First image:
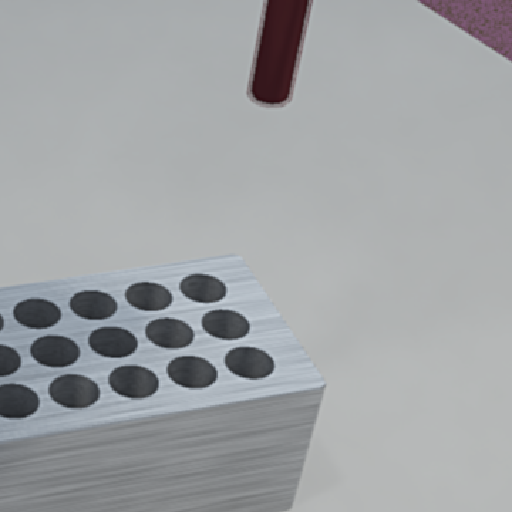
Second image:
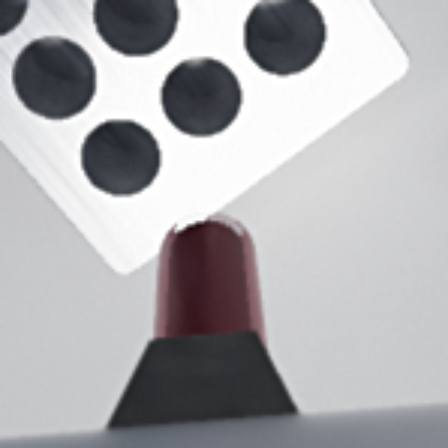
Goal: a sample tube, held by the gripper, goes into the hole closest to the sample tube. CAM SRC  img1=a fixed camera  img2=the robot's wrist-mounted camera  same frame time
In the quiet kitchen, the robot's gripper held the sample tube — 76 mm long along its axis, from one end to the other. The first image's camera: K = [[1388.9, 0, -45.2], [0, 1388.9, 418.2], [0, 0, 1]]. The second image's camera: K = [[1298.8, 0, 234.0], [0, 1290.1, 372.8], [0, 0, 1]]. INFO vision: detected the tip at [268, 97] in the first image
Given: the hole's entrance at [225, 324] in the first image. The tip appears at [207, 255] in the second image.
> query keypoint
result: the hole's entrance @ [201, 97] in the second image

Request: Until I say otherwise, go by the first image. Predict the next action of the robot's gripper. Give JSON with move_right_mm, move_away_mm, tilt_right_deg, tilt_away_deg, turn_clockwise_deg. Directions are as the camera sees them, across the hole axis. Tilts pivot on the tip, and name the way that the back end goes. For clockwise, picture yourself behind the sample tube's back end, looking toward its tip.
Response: {"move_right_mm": 0.8, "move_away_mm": 0.4, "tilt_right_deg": 0, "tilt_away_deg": 0, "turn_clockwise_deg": 0}
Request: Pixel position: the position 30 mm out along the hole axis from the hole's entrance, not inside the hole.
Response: [239, 255]
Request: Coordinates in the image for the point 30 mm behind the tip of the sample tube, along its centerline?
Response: [287, 6]
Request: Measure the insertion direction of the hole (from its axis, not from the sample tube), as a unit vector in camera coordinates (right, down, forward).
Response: [-0.02, 0.73, 0.69]
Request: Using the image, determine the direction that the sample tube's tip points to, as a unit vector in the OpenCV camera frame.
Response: [-0.02, 0.72, 0.69]
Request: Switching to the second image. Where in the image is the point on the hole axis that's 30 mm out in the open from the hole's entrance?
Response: [203, 139]
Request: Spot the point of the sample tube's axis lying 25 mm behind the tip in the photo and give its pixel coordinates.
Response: [209, 329]
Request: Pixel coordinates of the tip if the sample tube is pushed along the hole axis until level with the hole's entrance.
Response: [199, 94]
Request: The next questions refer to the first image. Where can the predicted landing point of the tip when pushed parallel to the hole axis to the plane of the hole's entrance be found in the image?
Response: [223, 324]
